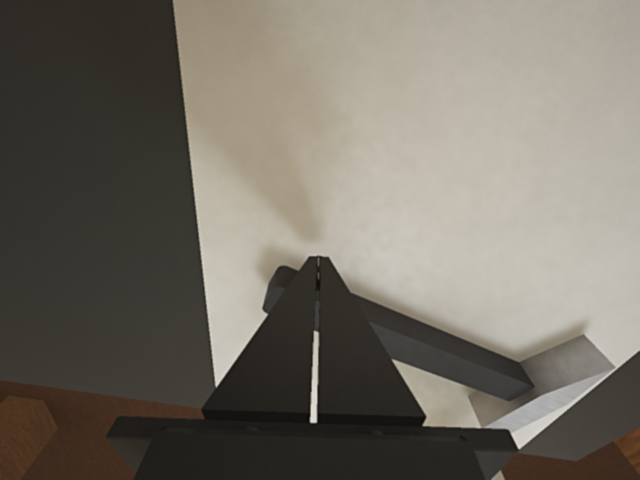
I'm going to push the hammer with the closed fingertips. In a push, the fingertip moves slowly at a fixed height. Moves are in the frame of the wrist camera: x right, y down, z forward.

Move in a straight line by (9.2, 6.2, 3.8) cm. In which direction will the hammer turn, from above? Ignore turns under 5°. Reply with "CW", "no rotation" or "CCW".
no rotation
